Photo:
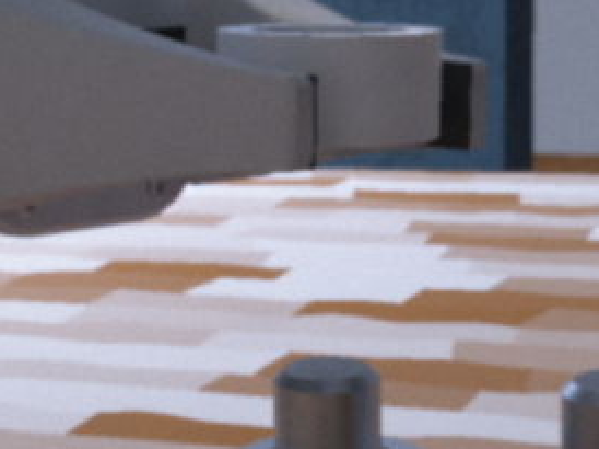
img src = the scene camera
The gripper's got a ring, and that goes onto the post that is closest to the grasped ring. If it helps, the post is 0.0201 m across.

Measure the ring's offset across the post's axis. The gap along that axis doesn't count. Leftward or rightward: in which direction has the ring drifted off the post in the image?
Rightward

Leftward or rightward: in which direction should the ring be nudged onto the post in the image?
Leftward

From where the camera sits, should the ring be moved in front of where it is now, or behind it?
behind

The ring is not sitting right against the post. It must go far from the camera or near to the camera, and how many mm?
Far from the camera, by 11.9 mm.

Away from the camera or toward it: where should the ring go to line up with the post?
Away from it

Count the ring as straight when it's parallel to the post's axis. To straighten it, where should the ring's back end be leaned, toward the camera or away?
It should be leaned toward the camera.

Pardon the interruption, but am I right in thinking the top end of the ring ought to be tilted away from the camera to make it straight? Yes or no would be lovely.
No

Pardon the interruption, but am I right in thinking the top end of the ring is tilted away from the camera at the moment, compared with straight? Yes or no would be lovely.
Yes

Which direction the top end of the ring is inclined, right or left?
It is inclined to the right.

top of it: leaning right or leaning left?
right

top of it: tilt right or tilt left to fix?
left
